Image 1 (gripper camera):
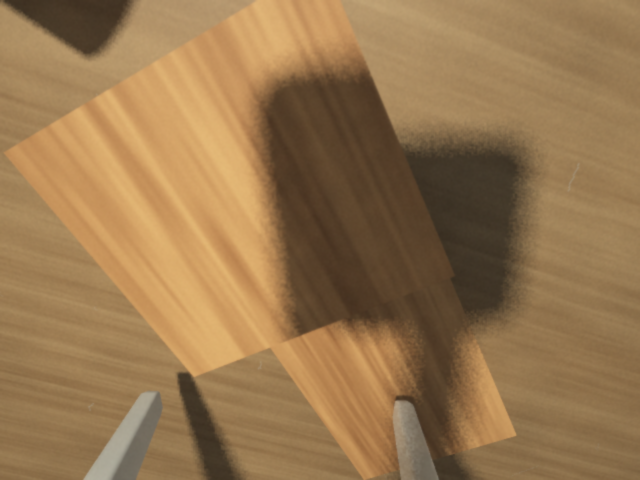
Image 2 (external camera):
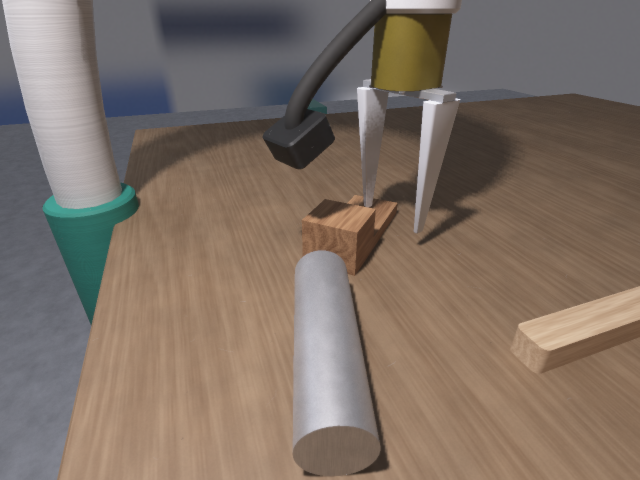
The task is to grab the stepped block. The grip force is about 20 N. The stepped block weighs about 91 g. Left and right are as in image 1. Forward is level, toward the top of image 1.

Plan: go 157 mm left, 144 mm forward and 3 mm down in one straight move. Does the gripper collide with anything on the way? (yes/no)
yes
